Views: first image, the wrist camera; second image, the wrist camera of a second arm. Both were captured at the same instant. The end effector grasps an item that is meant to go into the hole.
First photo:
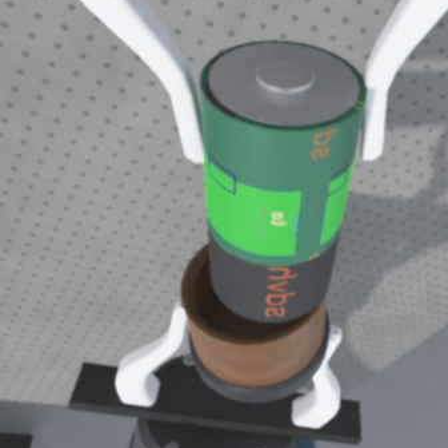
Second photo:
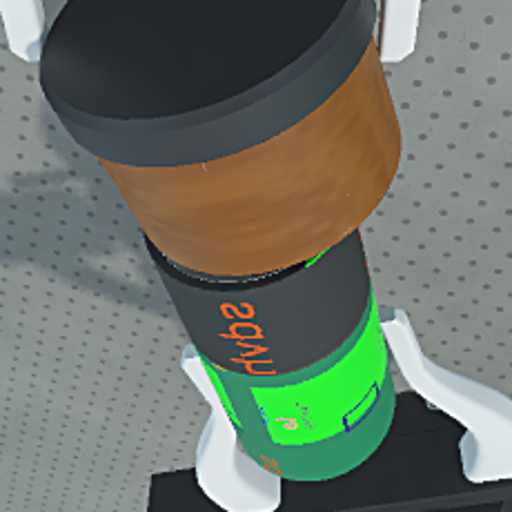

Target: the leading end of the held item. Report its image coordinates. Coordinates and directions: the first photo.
(271, 271)
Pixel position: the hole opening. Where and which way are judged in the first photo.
(254, 279)
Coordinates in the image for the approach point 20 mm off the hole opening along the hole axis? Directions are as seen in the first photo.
(249, 232)
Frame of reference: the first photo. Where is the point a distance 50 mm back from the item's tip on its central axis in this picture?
(281, 124)
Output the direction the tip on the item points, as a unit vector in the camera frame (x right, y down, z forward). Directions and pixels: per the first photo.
[-0.11, 0.73, 0.68]
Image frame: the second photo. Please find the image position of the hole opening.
(265, 160)
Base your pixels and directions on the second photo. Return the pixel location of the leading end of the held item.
(244, 202)
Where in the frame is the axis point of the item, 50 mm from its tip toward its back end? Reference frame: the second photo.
(303, 371)
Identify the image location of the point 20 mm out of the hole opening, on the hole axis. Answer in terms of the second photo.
(301, 240)
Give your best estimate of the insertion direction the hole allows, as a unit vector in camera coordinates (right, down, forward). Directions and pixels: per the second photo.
[-0.29, -0.72, -0.64]
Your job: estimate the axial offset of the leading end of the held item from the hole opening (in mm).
6 mm
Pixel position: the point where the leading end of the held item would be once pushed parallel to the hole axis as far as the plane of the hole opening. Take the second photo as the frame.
(231, 175)
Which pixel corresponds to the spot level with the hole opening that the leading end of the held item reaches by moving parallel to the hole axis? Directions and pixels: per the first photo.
(272, 285)
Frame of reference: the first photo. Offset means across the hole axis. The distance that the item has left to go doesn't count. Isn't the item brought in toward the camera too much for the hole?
Yes
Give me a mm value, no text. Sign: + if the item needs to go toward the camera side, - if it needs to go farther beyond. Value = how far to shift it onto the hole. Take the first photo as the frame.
-3
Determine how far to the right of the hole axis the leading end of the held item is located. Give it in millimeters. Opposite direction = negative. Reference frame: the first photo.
5
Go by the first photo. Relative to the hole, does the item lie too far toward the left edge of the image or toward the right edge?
It lies too far toward the right edge.
